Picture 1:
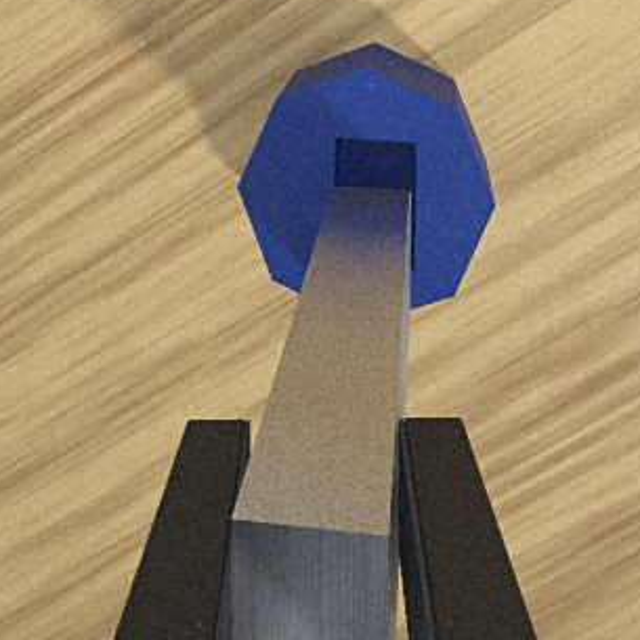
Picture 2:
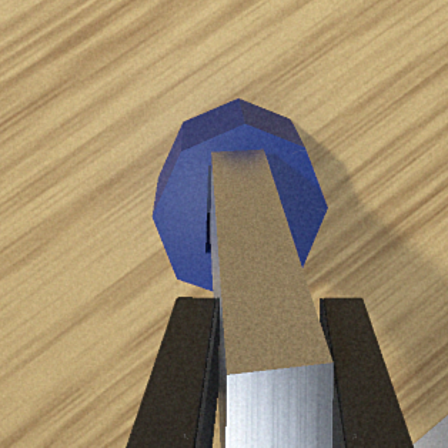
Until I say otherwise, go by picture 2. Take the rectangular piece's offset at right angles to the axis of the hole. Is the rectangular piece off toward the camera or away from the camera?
toward the camera

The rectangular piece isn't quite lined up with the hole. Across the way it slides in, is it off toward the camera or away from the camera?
toward

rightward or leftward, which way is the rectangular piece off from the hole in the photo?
rightward

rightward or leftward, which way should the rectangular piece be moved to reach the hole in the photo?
leftward
